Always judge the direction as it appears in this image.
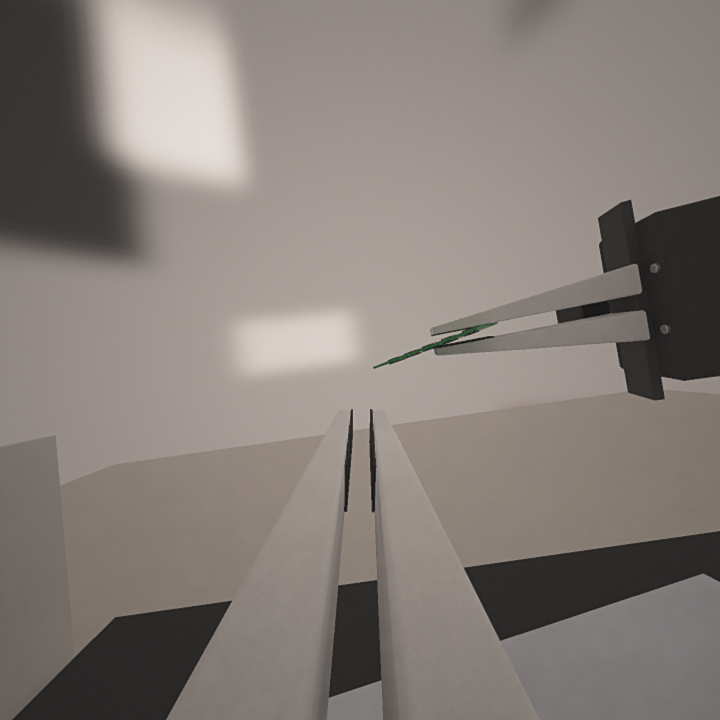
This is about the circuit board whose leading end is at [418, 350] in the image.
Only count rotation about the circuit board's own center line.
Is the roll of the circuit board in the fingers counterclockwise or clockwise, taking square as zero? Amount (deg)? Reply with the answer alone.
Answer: 11° counterclockwise

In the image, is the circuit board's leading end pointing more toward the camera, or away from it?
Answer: toward

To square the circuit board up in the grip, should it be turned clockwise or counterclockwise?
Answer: clockwise
